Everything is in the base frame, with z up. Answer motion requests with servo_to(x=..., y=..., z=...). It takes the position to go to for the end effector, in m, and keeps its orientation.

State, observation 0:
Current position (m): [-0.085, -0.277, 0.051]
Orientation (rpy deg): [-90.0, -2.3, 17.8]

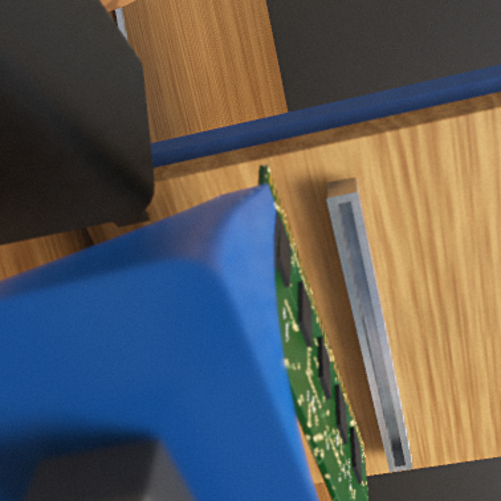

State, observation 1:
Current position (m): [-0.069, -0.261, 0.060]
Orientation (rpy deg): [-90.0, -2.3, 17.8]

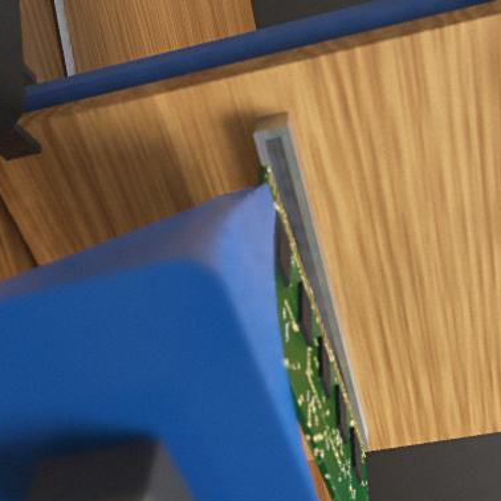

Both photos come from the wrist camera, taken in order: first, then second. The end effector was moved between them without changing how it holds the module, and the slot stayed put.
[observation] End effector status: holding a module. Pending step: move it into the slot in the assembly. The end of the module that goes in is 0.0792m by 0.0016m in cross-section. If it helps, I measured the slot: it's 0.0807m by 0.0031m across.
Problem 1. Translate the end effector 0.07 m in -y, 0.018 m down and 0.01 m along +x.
servo_to(x=-0.059, y=-0.331, z=0.042)

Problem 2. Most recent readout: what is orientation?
[-90.0, -2.3, 17.8]
